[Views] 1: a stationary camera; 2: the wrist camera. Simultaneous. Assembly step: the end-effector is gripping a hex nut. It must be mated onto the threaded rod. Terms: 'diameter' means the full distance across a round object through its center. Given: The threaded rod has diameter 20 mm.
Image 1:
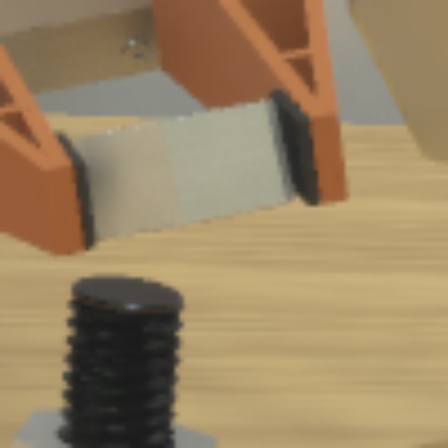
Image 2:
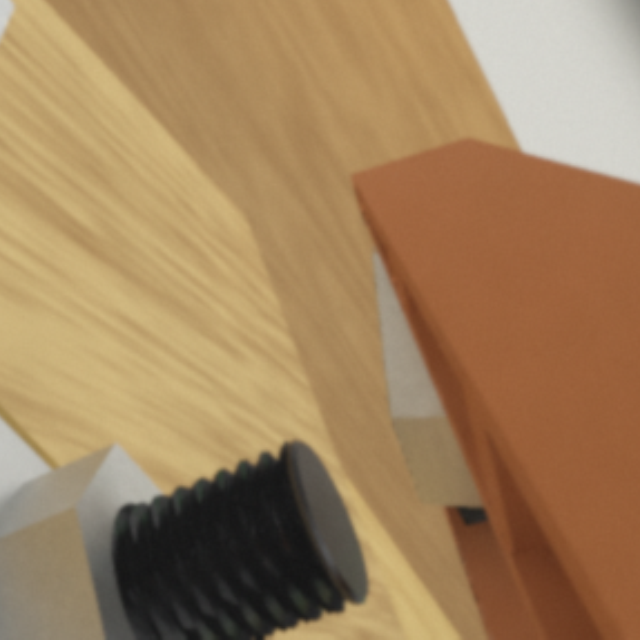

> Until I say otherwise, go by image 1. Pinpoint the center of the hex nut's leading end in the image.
(195, 219)
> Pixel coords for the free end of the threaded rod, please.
(127, 290)
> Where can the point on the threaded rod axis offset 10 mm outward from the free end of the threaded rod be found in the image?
(131, 233)
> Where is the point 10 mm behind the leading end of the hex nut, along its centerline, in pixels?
(183, 160)
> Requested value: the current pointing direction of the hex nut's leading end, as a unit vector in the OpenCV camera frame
[0.19, 0.97, -0.14]
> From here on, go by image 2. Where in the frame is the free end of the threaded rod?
(332, 516)
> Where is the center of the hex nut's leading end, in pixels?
(401, 349)
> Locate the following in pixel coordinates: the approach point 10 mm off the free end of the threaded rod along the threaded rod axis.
(408, 487)
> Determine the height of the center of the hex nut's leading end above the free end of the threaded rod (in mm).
16.3
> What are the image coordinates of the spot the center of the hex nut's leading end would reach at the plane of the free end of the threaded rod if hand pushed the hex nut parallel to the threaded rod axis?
(291, 396)
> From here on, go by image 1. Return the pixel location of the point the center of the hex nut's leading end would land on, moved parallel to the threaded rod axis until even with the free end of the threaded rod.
(188, 315)
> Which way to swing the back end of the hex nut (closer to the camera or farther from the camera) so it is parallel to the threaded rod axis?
Closer
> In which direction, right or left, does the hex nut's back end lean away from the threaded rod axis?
Left
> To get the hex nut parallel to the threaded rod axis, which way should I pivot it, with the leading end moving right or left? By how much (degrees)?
17° left
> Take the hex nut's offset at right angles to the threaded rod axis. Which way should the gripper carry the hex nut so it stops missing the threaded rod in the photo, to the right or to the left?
It should carry it to the left.
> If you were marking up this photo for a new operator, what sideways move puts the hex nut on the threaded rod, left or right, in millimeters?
Left, 10.4 mm
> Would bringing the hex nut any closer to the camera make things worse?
Yes
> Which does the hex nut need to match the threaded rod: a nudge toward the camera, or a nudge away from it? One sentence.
It needs a nudge away from the camera.
